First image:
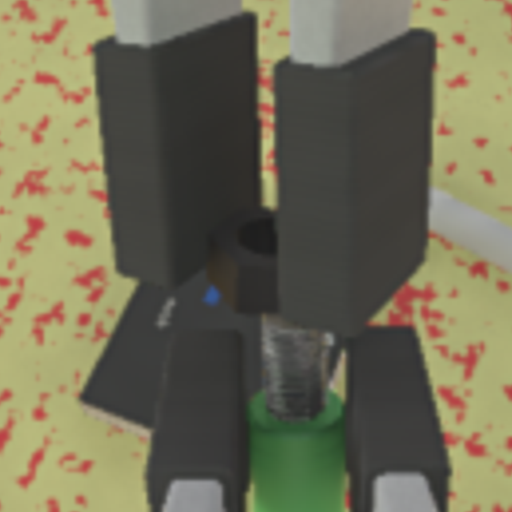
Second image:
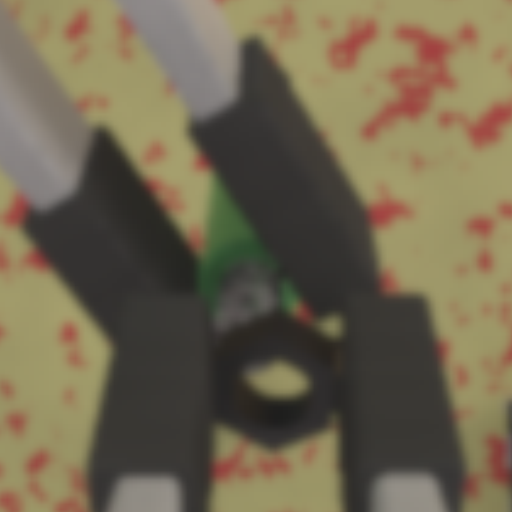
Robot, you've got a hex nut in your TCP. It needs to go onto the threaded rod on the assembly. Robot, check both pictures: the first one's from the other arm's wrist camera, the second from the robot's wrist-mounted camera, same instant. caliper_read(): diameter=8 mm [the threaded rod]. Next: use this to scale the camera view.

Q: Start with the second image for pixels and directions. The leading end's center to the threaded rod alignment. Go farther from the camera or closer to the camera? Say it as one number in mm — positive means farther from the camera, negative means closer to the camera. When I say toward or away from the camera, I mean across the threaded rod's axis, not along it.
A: 0
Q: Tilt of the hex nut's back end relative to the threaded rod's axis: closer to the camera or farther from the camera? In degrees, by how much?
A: 2° closer
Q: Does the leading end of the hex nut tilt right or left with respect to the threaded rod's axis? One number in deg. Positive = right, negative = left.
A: 7
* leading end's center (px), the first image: (268, 285)
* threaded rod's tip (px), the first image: (294, 314)
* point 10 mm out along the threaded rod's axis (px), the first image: (292, 238)
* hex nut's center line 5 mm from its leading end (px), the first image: (271, 249)
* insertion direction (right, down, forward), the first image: [0.01, 0.88, 0.47]
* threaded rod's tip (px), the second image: (249, 347)
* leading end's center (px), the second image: (279, 363)
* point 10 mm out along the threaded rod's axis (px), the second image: (247, 400)
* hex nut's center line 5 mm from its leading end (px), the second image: (273, 387)
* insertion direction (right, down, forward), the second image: [0.01, -0.47, 0.88]
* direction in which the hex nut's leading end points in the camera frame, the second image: [0.13, -0.43, 0.89]
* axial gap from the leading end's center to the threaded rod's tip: 3 mm
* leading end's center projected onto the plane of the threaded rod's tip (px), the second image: (279, 347)
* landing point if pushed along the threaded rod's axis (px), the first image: (269, 307)
